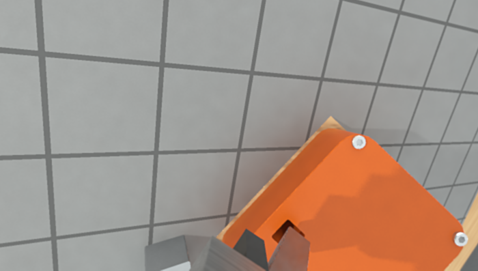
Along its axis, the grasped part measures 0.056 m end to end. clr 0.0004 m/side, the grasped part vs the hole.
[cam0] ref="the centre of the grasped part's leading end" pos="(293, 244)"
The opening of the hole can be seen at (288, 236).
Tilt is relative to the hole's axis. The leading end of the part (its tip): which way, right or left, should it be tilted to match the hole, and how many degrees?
Left, 10°
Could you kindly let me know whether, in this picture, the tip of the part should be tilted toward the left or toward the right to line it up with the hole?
The tip should be tilted toward the left.
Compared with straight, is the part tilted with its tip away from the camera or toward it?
It's tilted with its tip away from the camera.
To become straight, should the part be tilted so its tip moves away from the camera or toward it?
It should be tilted so its tip moves toward the camera.
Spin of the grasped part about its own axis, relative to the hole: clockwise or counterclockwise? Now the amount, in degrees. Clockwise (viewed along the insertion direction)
counterclockwise, 10 degrees
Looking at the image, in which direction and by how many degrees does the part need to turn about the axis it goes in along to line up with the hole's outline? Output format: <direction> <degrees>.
clockwise 10
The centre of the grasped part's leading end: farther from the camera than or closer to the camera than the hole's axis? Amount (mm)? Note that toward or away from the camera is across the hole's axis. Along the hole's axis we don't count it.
closer, 0.4 mm
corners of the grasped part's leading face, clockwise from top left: (289, 225), (310, 242), (297, 263), (276, 246)
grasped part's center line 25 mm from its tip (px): (286, 265)
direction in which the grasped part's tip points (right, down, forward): [0.25, 0.22, 0.94]
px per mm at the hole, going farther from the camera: 2.3
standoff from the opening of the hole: 8.3 mm
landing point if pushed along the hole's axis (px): (289, 234)
